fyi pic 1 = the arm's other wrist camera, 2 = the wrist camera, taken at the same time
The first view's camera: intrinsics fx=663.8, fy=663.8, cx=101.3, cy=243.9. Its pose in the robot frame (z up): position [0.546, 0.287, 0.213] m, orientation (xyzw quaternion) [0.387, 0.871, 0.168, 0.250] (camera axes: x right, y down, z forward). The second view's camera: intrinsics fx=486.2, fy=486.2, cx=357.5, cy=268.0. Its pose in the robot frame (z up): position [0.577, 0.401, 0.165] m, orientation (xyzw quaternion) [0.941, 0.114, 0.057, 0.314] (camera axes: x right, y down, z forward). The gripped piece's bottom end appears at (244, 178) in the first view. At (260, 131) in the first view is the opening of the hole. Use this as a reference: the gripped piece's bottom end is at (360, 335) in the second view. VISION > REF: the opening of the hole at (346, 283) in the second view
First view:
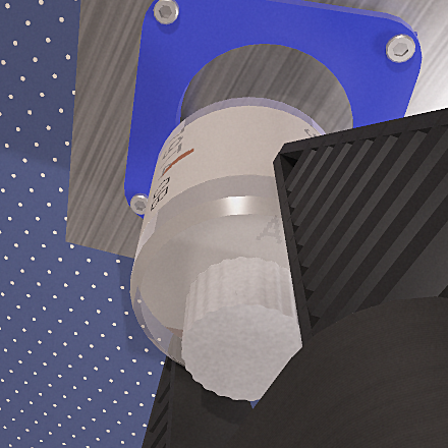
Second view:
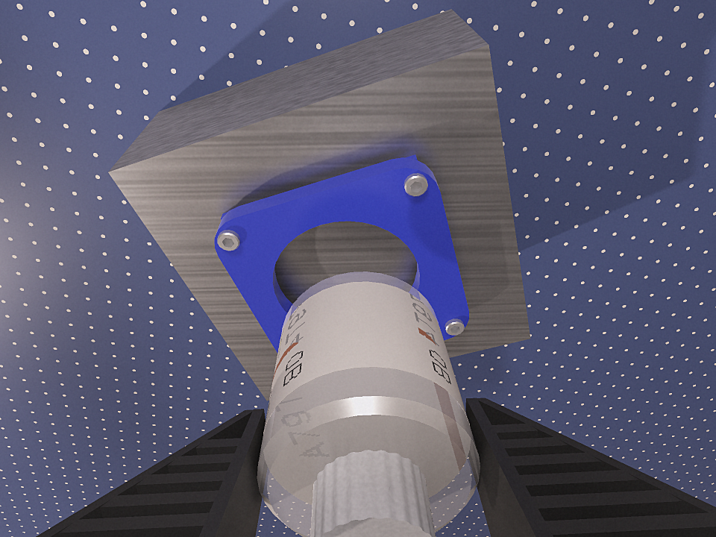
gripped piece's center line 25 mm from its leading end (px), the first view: (245, 240)
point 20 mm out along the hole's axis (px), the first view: (250, 163)
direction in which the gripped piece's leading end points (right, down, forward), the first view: [0.17, -0.55, 0.82]
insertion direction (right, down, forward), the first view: [0.31, -0.49, 0.82]
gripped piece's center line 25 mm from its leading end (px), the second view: (364, 406)
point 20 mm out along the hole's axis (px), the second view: (347, 332)
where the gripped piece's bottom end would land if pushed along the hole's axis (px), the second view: (357, 282)
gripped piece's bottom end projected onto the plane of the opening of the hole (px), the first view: (255, 143)

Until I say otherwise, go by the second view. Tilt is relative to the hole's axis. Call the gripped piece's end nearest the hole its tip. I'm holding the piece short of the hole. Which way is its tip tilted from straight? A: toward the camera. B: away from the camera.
B
